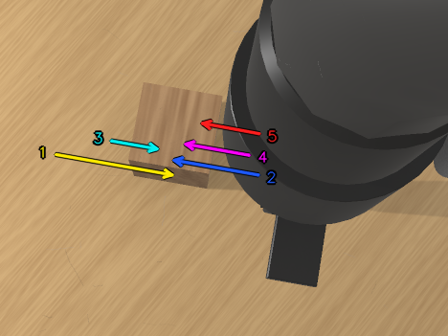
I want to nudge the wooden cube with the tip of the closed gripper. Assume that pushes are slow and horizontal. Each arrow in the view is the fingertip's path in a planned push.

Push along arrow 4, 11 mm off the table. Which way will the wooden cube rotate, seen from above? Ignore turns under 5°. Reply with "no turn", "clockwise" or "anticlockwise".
no turn
